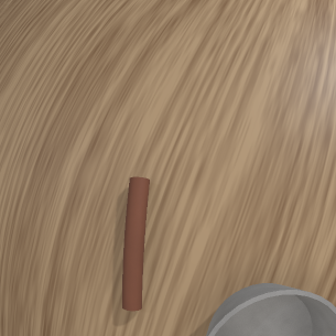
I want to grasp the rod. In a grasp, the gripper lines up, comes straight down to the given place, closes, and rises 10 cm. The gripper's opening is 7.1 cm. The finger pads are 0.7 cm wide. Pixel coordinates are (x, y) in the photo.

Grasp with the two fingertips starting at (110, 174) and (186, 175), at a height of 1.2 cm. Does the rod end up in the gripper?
No.
